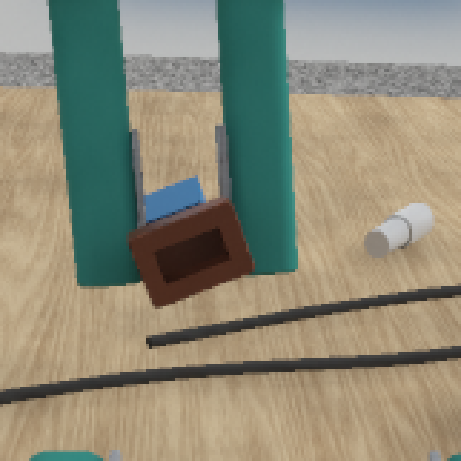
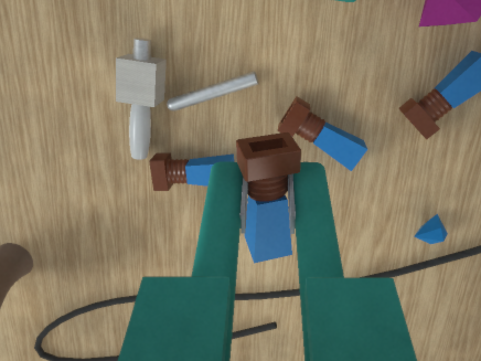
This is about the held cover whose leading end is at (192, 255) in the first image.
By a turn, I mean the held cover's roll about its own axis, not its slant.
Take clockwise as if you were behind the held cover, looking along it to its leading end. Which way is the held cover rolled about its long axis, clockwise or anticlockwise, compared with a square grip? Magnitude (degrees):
17° clockwise
